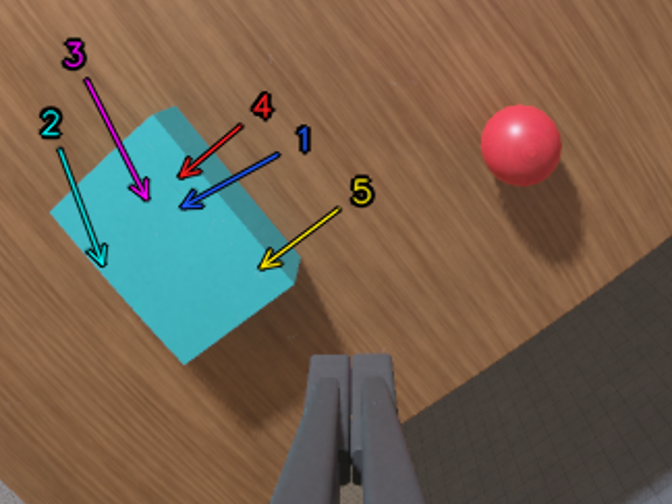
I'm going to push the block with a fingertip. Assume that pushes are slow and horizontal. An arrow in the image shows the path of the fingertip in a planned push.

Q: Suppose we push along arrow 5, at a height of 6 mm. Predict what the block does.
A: It slides, and turns clockwise by about 20° (seen from above).
